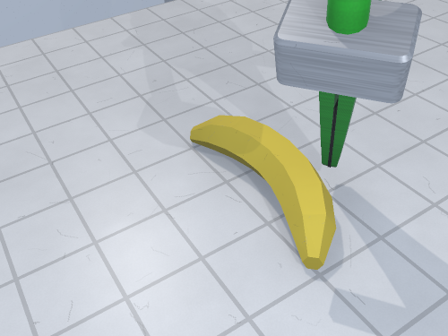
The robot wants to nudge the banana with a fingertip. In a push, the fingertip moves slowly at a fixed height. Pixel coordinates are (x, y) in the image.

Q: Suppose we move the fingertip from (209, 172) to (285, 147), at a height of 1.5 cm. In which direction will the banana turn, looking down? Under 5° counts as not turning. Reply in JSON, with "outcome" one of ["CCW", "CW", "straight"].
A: {"outcome": "CW"}
